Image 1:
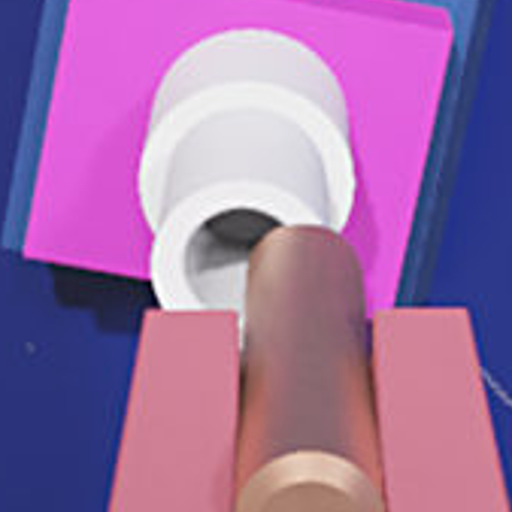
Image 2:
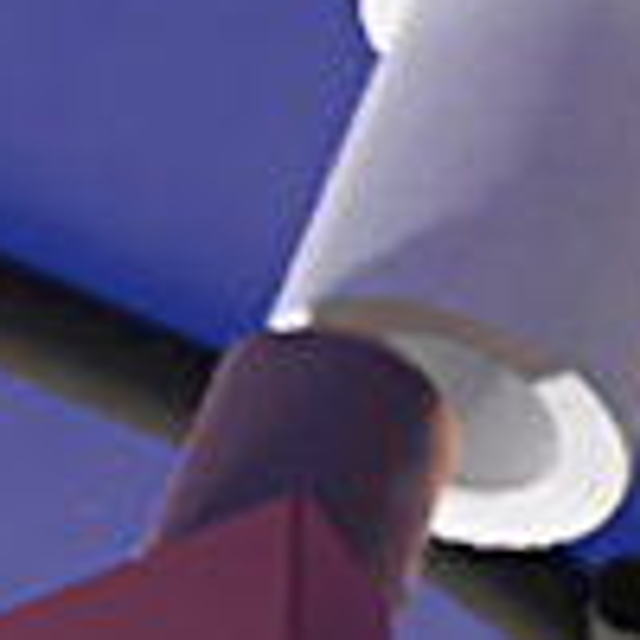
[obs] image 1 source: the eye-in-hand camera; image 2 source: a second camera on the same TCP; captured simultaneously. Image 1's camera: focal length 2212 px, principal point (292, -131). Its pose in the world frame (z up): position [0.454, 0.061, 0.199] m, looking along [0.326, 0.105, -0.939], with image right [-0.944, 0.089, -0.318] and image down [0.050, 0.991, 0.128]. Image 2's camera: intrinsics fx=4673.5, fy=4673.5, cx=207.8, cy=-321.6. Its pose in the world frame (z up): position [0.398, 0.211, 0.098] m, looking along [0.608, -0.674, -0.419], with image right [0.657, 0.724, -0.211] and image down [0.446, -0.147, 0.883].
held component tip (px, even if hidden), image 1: (304, 272)
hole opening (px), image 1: (242, 266)
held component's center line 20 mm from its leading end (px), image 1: (306, 392)
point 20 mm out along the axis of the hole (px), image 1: (236, 383)
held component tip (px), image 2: (351, 382)
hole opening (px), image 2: (438, 422)
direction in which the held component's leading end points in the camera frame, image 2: [0.33, -0.68, 0.65]
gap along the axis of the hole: 2.0 mm
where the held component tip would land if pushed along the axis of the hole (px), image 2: (369, 337)
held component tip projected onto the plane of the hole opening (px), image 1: (304, 262)
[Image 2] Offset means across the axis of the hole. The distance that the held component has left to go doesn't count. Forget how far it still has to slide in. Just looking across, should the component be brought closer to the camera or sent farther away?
farther away
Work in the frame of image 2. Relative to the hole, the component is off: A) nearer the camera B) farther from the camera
A
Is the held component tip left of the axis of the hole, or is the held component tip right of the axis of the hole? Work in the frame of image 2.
left
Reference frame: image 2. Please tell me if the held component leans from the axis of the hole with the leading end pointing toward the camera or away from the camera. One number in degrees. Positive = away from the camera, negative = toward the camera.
0
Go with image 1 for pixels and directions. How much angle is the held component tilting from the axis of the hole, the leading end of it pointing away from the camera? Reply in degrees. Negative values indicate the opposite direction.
0
